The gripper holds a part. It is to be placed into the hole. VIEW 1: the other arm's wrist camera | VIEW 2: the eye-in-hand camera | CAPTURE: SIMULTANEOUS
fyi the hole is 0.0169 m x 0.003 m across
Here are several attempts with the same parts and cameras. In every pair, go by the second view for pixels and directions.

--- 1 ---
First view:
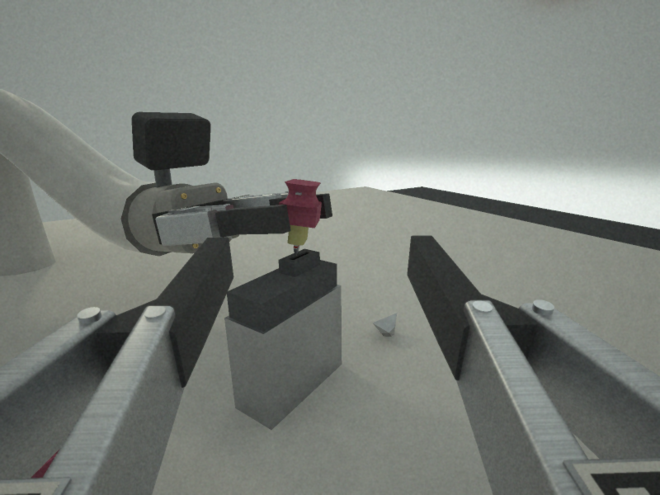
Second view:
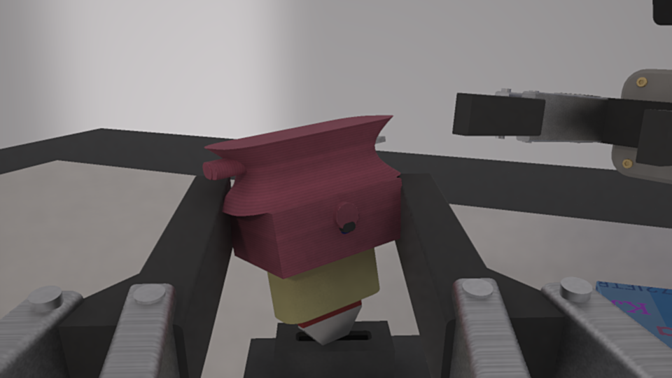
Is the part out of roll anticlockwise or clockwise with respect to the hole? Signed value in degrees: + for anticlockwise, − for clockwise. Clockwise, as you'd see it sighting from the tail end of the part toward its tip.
31
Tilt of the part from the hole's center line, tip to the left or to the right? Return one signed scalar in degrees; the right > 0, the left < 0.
8
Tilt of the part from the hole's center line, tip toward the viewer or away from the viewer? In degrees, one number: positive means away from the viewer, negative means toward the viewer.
-4
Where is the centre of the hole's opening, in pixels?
x=333, y=335
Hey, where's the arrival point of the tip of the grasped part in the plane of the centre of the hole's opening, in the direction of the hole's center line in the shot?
x=334, y=342

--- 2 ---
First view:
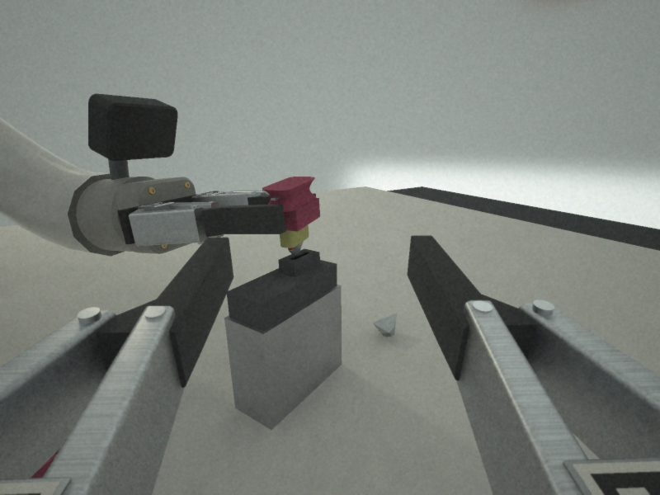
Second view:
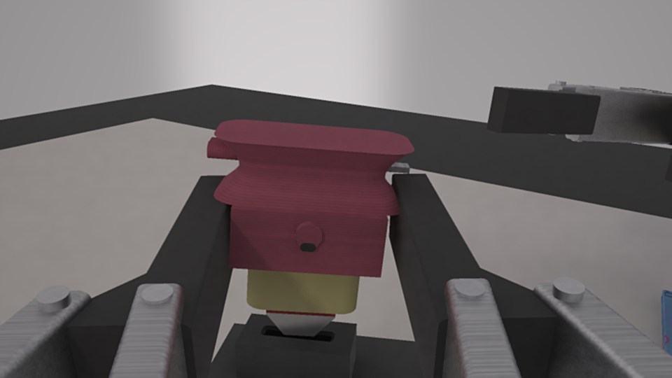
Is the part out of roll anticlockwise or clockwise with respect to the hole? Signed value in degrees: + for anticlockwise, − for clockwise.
11
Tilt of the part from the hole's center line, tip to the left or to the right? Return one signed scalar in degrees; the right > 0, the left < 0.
-4
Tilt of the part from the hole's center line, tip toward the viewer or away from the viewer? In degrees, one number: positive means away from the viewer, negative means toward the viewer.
1
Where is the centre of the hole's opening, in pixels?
x=297, y=333
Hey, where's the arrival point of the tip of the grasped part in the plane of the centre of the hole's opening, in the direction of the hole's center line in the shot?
x=299, y=338

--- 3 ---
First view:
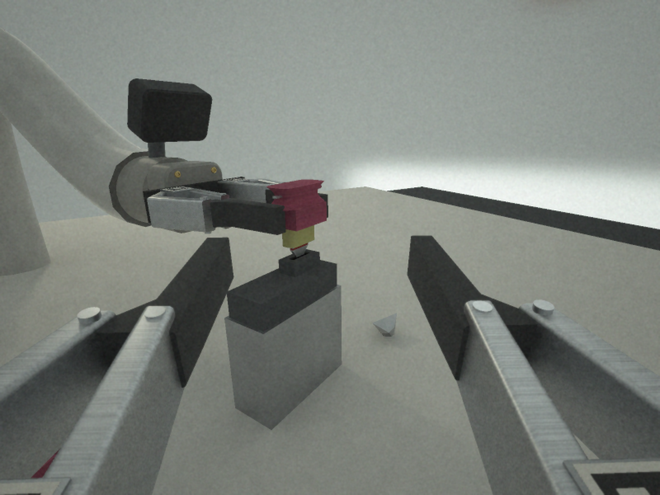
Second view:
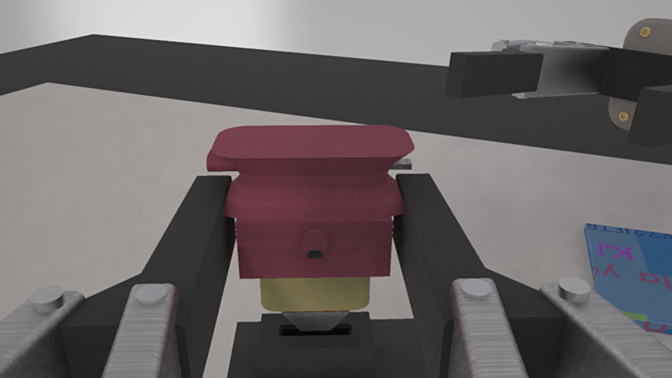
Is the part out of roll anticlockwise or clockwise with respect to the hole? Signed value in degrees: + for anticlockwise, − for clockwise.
0
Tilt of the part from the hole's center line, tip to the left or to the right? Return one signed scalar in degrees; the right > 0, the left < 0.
0
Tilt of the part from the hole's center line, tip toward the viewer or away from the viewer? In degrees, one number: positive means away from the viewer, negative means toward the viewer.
0
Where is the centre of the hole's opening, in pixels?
x=315, y=329
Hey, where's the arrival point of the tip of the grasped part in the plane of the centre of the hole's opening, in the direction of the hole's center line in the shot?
x=315, y=329

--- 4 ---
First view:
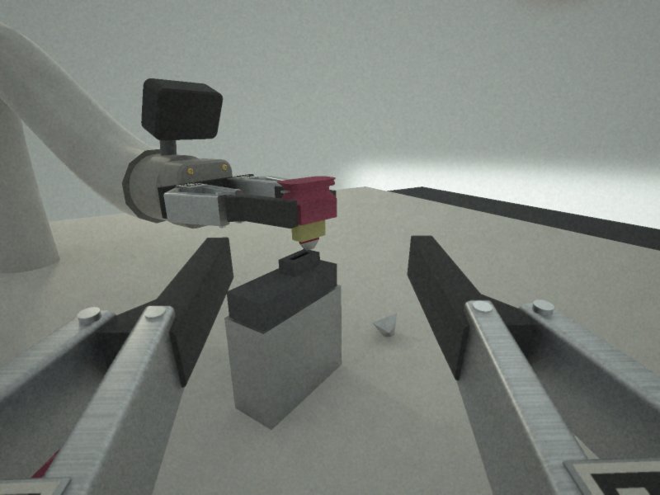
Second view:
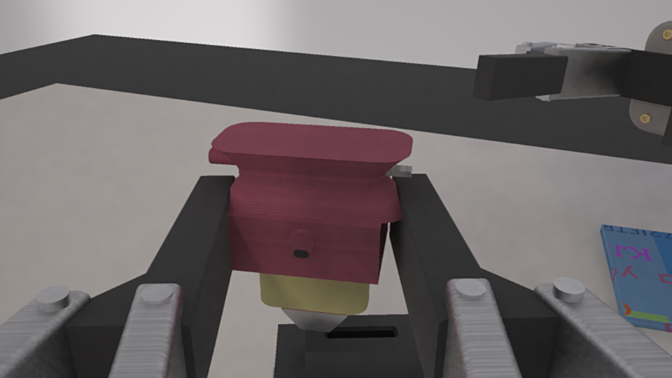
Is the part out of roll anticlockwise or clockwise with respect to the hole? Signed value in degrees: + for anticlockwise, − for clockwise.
-12
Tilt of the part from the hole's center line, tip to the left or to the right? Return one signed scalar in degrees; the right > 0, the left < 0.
0
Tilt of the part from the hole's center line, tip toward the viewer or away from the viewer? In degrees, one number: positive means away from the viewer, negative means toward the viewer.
0
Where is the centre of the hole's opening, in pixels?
x=361, y=332
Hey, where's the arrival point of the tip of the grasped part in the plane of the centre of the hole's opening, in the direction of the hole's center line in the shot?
x=315, y=333

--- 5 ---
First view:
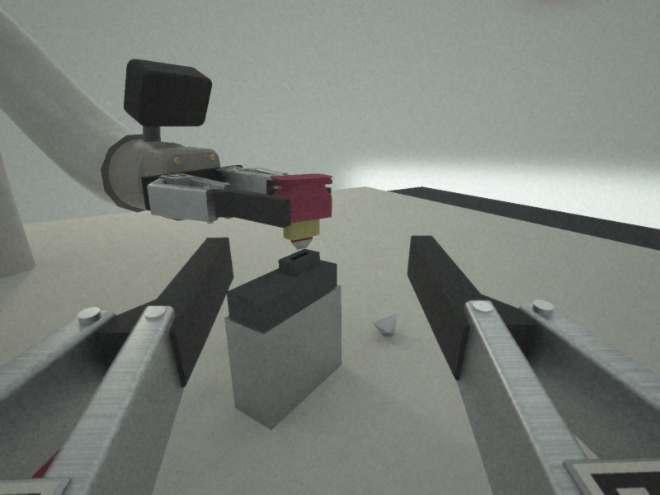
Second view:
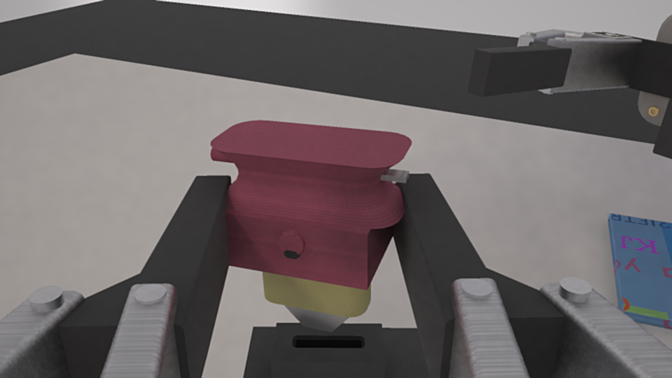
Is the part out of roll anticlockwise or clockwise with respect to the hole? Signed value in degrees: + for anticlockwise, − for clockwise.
-18
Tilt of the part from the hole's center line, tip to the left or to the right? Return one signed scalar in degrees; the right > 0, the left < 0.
1
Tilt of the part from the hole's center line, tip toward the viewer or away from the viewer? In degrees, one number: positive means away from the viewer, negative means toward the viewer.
-2
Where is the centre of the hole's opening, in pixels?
x=328, y=341
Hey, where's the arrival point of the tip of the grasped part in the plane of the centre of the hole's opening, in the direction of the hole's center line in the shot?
x=318, y=341
